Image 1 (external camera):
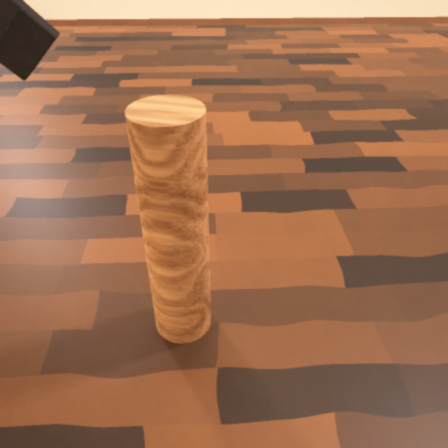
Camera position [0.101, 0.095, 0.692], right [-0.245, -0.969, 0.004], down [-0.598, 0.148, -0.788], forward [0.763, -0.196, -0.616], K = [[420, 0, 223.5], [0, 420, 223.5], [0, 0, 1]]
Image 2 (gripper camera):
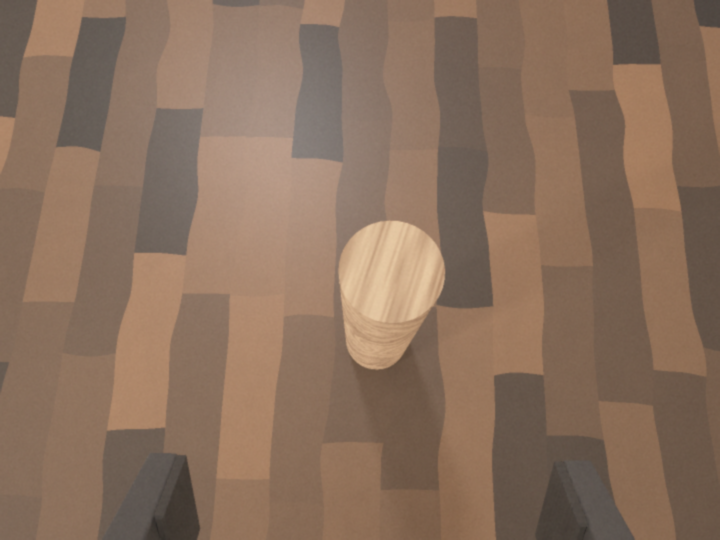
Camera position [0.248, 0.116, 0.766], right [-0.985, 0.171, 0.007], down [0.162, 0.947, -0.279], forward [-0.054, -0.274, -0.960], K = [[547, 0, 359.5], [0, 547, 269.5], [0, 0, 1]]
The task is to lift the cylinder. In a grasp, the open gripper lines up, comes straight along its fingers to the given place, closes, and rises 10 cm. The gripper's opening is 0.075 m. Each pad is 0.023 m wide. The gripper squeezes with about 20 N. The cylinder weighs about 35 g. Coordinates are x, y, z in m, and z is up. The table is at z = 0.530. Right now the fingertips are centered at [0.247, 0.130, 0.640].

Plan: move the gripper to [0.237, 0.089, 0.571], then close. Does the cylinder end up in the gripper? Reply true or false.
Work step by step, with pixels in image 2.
Open fingertips: [267, 342] and [476, 346]
Their height above the table: 0.041 m
Way in: clear.
The fingers overlap it by 0.018 m from their tips.
Width at the pads: 0.025 m
Once gripped, the pads press on it about 5° from head-on.
Weight: about 35 g
Center of mass: [381, 313]
The pads can hold that.
Answer: true

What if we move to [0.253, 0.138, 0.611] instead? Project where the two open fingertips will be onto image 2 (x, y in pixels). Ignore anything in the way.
[207, 514] and [493, 519]

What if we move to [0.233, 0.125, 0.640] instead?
[256, 457] and [598, 463]

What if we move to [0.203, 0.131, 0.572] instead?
[380, 447] and [602, 451]

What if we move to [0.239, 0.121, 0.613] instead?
[251, 437] and [531, 442]

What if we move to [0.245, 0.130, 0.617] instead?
[228, 480] and [521, 485]

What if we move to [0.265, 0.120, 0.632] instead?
[123, 457] and [445, 462]
